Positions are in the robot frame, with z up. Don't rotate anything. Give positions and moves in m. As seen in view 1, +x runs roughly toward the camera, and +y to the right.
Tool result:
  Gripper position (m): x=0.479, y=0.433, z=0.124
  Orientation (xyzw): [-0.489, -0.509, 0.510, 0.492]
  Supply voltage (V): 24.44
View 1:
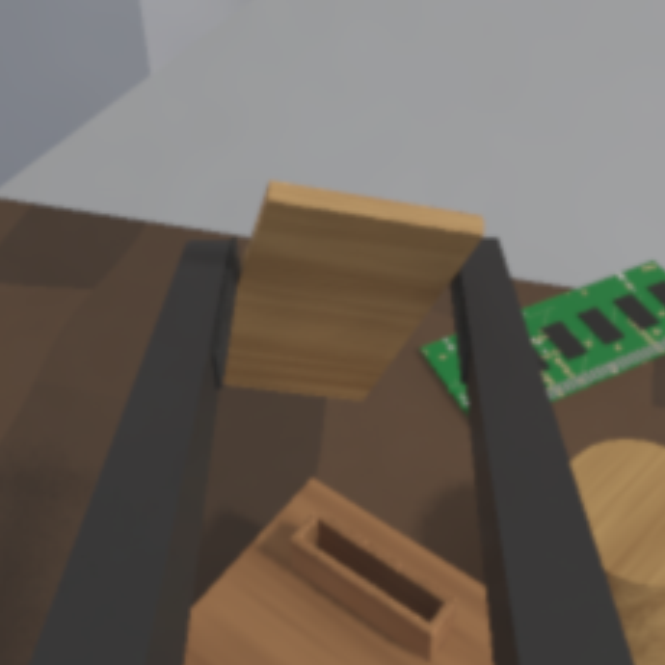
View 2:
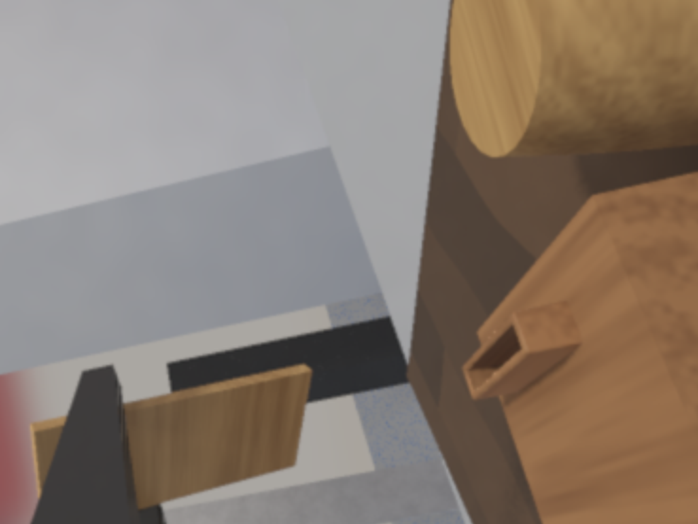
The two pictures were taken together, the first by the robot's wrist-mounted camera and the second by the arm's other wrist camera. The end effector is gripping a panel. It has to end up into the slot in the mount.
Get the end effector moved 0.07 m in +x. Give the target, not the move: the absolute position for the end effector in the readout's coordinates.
x=0.549, y=0.433, z=0.124
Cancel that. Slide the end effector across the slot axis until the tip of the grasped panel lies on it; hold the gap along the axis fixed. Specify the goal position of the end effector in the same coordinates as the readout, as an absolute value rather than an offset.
x=0.491, y=0.450, z=0.124
